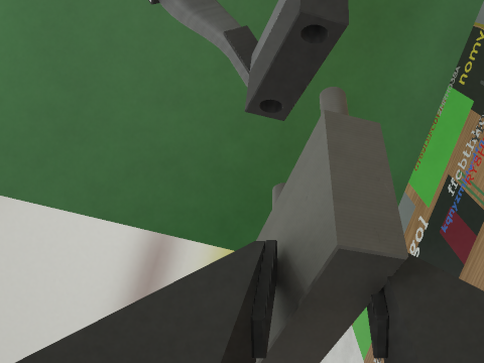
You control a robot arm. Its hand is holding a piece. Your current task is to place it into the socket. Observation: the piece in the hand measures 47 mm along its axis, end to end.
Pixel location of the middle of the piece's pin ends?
(306, 145)
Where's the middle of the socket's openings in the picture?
(291, 73)
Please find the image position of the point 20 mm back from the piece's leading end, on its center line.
(309, 209)
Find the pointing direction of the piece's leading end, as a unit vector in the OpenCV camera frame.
[-0.06, -0.62, 0.78]
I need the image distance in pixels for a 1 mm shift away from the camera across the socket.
2.2
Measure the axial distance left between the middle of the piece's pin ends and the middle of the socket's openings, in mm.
23.5 mm
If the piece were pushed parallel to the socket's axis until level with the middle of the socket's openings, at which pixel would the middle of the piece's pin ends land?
(309, 73)
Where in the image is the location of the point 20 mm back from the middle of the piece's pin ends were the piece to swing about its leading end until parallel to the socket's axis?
(303, 219)
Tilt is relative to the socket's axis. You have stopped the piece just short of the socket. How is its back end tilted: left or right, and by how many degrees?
Right, 4°
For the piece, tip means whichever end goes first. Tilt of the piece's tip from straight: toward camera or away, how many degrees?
Away, 13°
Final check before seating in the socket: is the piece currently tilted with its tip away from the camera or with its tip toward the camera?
It is tilted with its tip 13° away from the camera.
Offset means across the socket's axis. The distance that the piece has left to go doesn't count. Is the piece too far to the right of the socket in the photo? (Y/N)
Y
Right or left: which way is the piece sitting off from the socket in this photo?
right
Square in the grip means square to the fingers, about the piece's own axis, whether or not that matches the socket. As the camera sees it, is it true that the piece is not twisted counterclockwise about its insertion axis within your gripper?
Yes
